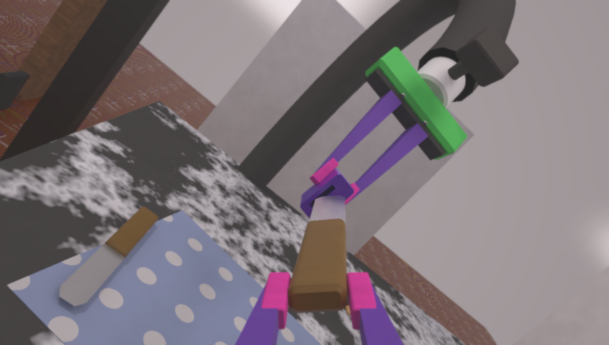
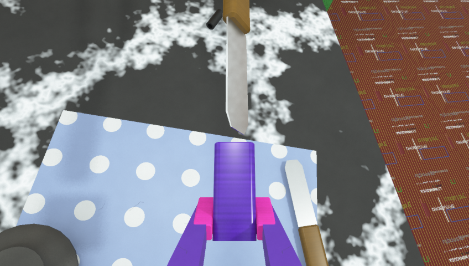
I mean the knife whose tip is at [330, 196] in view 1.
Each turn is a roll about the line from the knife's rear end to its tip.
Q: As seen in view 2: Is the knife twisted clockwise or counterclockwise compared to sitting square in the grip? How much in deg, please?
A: Clockwise, 6°
